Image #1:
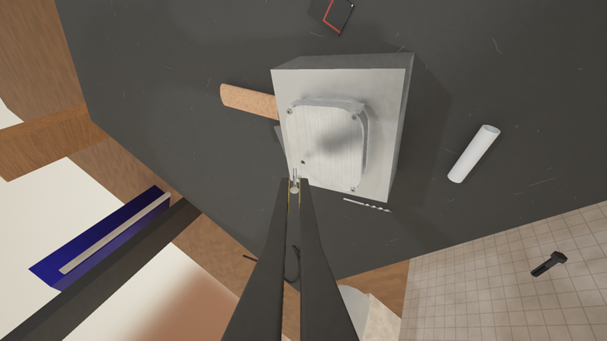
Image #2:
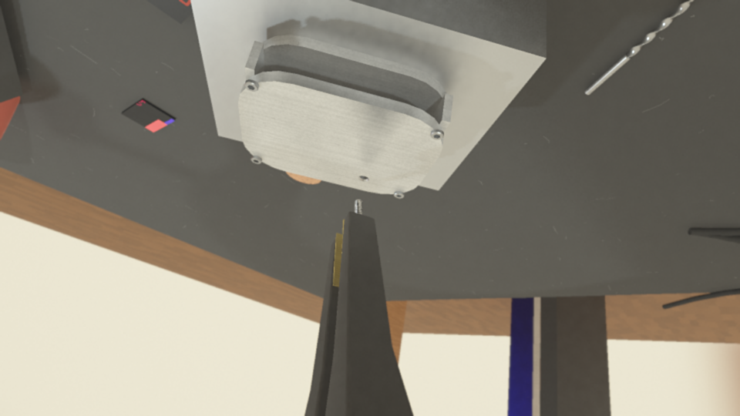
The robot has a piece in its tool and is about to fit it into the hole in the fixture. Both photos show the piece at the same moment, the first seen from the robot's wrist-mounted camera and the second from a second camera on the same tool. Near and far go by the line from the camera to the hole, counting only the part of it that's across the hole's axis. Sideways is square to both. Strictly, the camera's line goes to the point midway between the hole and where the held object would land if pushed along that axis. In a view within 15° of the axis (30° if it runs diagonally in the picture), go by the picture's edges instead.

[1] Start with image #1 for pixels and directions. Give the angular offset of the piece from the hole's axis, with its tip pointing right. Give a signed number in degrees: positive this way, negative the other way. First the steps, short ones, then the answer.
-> Tip at [294, 168]
20 mm back along its center line: [294, 185]
If it were straight, that would be at [282, 183]
The difference has a component of 10.5 px right
At about 1.3 px/mm, that's 10.5 / 1.3 = 8.1 mm
Its rear end leans asin(8.1 / 20) = 24° that way, so its tip points left
=> -24
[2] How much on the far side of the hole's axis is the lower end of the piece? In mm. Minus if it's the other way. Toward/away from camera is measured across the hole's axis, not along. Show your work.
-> Image #1: tip at [294, 168], hole at [302, 162]
Image #2: tip at [358, 202], hole at [363, 178]
Let g be the gap along the axis, d the offset away from image #1's camera, and s the offset to the right in image #1
s ≈ -1.7 mm
In image #1 it looks 8.1 mm out along the axis: 0.7 g + 0.71 d = 8.1
In image #2 it looks -0.2 mm across the axis (right is positive): 0.72 d + 0.7 s = -0.2
Solving: g = 10.2 mm, d = 1.4 mm
=> 1.4
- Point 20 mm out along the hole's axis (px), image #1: [291, 176]
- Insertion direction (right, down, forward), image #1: [0.45, -0.56, 0.70]
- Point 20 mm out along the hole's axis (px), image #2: [355, 221]
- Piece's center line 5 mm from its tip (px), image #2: [358, 209]
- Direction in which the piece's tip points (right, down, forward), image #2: [-0.01, -0.64, 0.77]
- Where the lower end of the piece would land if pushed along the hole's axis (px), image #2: [362, 180]
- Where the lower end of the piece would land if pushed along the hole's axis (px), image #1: [300, 162]
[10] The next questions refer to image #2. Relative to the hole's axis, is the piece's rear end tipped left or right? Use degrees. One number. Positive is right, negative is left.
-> 7
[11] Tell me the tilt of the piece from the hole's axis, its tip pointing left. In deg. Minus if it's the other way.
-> 7
